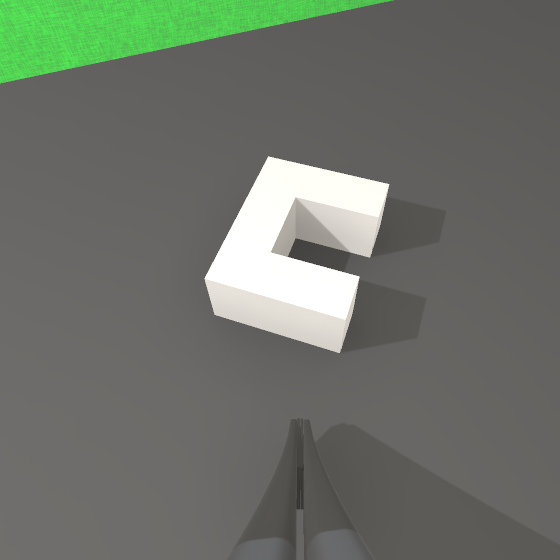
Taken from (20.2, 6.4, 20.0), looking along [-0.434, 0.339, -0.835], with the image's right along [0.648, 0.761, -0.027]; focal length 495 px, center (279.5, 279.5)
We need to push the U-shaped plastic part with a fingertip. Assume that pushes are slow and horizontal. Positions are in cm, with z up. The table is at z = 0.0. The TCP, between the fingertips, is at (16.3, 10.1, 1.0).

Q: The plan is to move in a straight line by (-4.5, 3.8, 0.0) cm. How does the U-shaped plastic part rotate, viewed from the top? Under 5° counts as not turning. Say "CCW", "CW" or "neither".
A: neither

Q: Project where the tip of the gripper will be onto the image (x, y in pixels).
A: (296, 303)

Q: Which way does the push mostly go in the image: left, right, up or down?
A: up

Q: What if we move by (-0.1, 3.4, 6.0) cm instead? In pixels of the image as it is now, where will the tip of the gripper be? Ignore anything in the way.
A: (383, 304)

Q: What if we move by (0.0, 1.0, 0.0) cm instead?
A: (319, 419)

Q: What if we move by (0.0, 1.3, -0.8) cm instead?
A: (323, 421)
